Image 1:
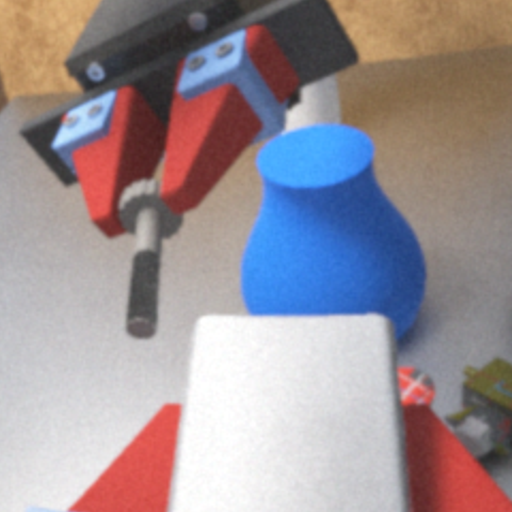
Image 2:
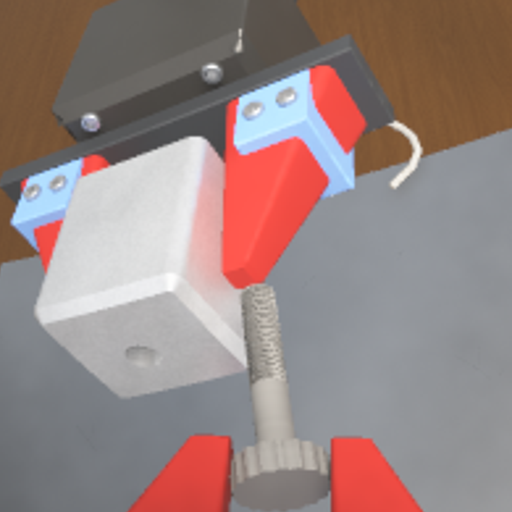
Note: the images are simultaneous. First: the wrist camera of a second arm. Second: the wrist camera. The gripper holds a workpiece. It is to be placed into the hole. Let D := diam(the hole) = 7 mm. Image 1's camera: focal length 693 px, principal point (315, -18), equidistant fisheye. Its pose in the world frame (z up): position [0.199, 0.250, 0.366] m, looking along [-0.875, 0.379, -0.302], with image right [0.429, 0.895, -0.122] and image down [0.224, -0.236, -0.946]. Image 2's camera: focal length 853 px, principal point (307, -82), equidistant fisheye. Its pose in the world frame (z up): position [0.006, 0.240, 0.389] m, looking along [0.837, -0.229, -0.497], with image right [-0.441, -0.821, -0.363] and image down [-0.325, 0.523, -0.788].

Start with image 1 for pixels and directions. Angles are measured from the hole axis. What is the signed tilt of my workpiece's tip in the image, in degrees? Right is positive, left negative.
7°
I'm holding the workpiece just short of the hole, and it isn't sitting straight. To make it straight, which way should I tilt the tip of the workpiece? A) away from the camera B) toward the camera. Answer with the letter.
A
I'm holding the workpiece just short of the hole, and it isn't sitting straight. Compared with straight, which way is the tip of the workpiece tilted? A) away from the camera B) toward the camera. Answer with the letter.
B
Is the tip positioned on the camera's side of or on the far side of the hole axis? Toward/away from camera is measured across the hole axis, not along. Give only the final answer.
Camera's side
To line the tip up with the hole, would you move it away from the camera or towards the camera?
Away
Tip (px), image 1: (140, 330)
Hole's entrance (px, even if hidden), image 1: (305, 363)
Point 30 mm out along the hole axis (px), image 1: (306, 251)
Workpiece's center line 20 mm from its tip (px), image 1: (147, 258)
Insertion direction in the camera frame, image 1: [0.00, 0.42, -0.91]
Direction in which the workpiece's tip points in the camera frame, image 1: [0.13, 0.35, -0.93]
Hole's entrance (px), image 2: (142, 356)
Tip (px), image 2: (257, 294)
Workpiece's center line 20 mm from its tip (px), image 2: (269, 390)
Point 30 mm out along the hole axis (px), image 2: (117, 493)
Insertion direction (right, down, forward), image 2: [0.01, -0.42, 0.91]
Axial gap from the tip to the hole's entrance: 0.5 mm
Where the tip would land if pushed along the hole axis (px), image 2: (257, 292)
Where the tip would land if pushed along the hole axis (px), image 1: (140, 332)
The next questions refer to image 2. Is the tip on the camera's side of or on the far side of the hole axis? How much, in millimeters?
24.7 mm to the camera's side
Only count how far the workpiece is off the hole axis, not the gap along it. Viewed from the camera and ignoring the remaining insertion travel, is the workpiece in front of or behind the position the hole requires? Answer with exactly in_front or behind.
in_front
